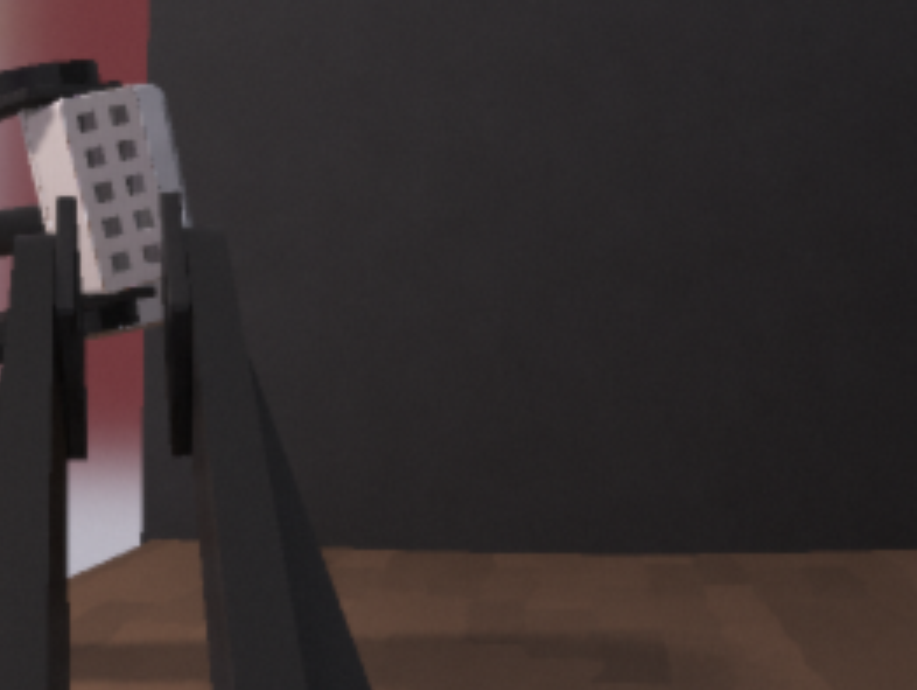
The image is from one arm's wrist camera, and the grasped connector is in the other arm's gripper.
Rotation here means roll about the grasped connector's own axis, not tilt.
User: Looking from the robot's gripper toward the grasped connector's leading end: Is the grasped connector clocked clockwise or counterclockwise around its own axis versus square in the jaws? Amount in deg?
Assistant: Clockwise, 4°

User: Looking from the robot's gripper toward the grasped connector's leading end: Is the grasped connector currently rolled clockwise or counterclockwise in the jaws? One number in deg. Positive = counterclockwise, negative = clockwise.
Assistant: -4

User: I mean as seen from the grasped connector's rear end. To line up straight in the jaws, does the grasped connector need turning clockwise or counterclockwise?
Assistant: Counterclockwise
